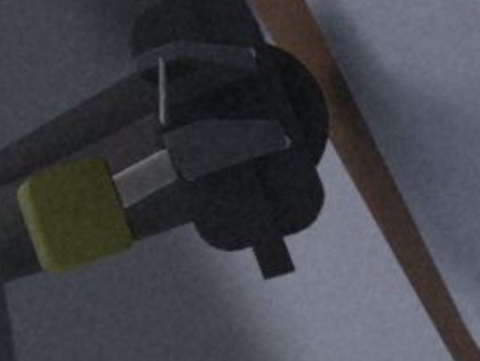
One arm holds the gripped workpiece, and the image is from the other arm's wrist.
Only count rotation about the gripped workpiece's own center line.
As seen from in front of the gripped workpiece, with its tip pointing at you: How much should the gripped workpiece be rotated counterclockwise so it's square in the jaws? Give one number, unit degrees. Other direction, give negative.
+18
